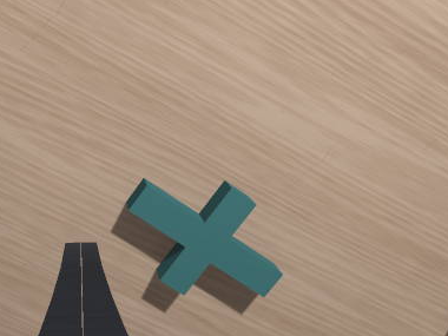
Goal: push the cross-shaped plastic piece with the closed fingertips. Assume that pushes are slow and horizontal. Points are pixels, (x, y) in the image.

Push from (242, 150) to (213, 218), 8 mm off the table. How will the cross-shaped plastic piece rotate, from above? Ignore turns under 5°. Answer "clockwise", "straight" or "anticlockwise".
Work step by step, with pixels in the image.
In the image, it goes mostly down.
The center of mass is at (204, 238).
The push's line passes through the center of mass.
Pushing down, through the center of mass, slides it with almost no turn.
Answer: straight
